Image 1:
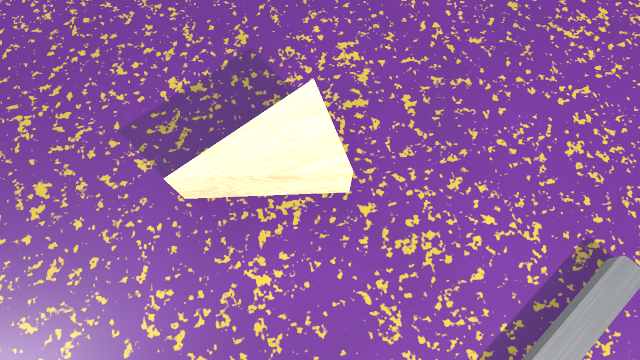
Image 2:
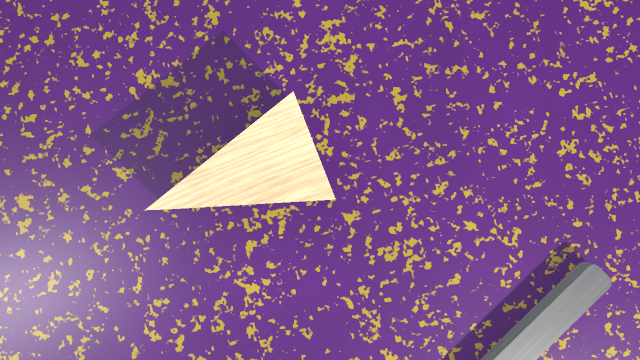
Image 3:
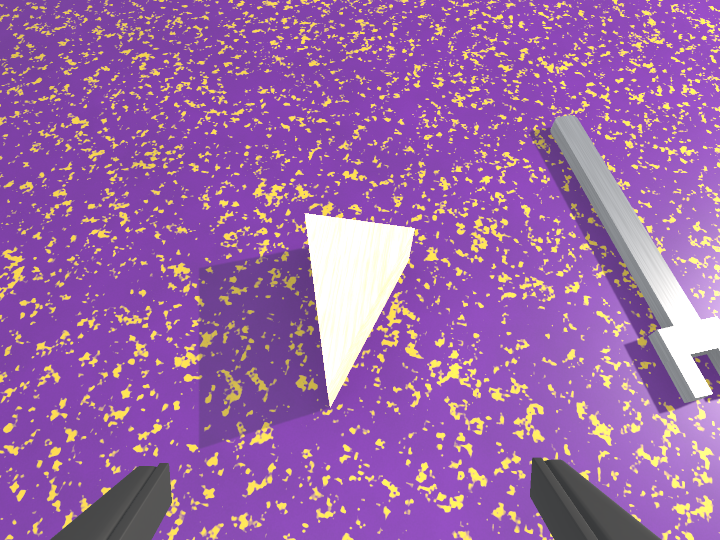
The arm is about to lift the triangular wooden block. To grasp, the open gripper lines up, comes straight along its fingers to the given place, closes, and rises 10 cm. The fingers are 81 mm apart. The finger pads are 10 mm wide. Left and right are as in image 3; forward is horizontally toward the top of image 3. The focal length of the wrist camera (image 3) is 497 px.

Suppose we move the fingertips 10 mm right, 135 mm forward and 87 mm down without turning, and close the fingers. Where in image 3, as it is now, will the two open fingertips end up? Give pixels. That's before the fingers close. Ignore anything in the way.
(294, 217) and (452, 216)

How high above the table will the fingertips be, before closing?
27 mm

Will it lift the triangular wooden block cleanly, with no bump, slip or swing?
No
